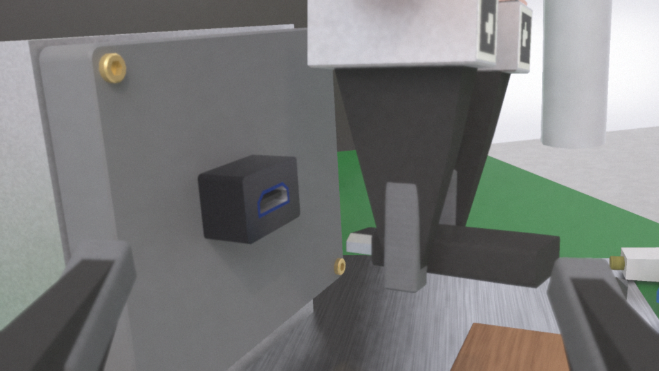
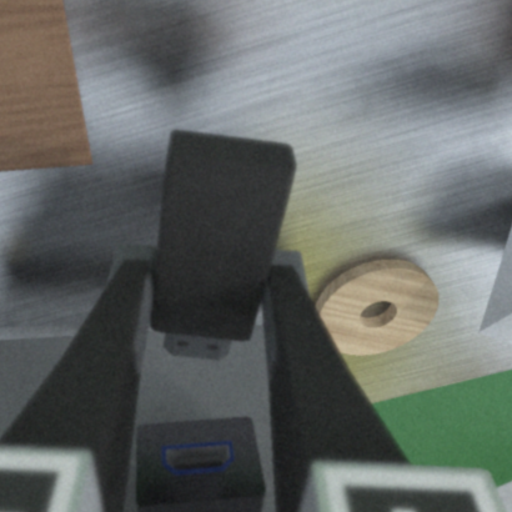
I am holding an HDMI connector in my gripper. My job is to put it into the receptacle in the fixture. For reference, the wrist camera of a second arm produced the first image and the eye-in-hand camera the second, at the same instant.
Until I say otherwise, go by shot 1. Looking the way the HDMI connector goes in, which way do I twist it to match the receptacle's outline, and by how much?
Counterclockwise, 7.5°
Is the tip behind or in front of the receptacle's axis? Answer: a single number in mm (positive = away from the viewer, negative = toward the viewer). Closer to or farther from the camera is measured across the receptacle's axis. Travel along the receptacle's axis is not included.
3.1
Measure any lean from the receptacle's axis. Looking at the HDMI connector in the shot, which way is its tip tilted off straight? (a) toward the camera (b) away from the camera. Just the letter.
b
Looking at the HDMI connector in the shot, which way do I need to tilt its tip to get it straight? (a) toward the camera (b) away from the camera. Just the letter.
a
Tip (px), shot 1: (359, 238)
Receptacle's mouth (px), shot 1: (273, 198)
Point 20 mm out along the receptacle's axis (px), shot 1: (337, 203)
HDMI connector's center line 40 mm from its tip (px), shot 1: (507, 256)
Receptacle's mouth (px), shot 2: (198, 457)
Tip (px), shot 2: (195, 350)
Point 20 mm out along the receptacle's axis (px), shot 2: (199, 405)
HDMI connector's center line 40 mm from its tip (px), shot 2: (223, 196)
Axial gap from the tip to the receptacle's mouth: 26.1 mm
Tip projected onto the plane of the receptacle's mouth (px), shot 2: (194, 421)
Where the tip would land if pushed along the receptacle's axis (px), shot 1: (276, 228)
